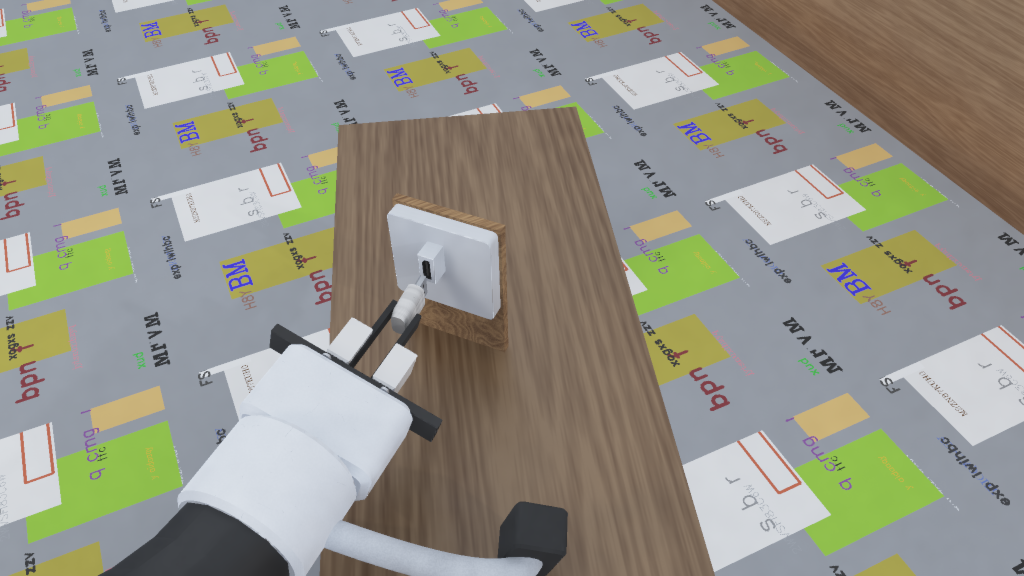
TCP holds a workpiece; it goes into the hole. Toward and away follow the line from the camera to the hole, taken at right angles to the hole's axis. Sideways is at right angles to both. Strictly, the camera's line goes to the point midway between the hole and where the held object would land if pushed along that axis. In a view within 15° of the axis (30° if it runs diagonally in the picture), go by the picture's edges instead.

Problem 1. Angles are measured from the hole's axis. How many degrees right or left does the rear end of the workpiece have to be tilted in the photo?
5° left.

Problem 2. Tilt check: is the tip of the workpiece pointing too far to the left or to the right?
left

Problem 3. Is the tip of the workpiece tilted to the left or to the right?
The tip is tilted to the left.

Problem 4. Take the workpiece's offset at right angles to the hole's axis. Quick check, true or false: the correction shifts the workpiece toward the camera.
True

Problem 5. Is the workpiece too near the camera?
No

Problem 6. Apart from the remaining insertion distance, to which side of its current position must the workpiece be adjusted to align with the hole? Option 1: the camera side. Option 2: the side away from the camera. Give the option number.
1

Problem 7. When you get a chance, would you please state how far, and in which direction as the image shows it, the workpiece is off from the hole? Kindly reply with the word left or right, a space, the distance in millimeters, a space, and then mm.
right 3.2 mm

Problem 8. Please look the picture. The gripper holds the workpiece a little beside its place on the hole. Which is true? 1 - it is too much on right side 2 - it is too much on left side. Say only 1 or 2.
1
